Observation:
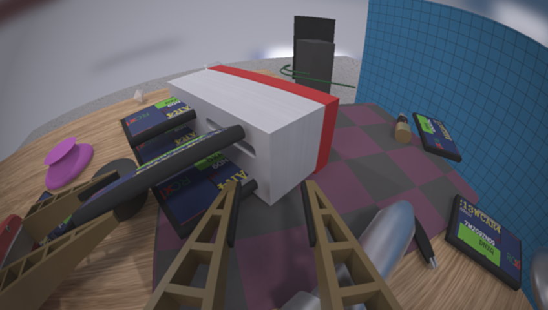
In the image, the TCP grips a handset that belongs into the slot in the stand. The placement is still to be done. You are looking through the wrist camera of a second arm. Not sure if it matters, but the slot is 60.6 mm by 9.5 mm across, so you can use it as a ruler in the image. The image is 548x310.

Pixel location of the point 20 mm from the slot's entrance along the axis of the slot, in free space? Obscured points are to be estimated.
(202, 147)

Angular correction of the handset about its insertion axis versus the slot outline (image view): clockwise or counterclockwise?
clockwise

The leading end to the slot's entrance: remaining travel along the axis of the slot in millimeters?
2.7 mm

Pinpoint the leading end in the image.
(224, 134)

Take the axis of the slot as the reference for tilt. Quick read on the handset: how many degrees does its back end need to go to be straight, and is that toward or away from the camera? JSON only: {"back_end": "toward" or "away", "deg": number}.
{"back_end": "toward", "deg": 3}

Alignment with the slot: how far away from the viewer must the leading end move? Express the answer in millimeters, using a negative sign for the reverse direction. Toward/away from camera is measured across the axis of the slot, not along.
2.4

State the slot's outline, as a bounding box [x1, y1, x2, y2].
[206, 118, 255, 157]

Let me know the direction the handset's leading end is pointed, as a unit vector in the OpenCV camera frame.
[0.74, -0.45, 0.50]

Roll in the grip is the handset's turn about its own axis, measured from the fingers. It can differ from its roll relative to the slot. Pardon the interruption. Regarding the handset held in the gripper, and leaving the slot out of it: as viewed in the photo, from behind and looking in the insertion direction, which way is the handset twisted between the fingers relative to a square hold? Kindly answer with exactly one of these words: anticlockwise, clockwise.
anticlockwise

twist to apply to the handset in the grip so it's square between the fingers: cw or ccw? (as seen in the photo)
cw

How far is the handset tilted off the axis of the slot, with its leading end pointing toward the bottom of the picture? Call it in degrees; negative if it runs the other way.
1

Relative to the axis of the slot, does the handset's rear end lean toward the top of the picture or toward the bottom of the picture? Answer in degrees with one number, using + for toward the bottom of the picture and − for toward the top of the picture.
-1

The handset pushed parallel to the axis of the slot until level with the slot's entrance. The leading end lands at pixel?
(227, 132)

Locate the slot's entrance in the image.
(227, 135)

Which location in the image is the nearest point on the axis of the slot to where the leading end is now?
(224, 136)
